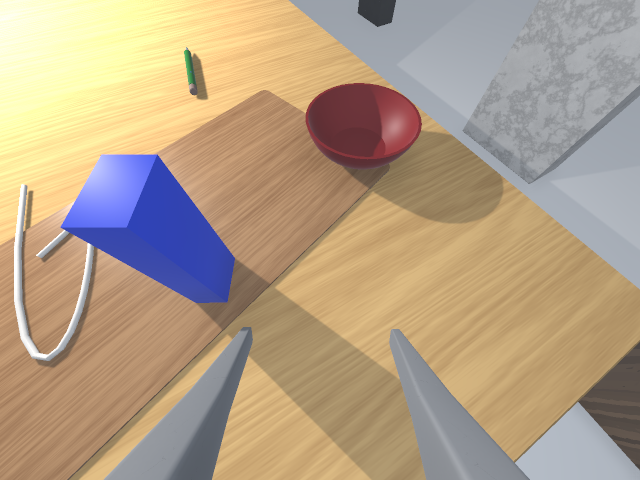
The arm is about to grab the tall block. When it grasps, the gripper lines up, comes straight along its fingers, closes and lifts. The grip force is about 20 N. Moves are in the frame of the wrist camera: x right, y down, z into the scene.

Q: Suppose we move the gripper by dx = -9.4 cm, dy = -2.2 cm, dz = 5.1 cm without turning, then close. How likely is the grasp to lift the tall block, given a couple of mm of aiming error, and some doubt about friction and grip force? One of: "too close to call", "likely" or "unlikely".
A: likely

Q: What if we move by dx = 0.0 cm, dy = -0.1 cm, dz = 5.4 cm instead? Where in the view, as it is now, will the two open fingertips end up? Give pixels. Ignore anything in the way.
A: (274, 300) and (366, 301)

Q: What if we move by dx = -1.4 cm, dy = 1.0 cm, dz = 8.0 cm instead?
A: (262, 307) and (341, 308)
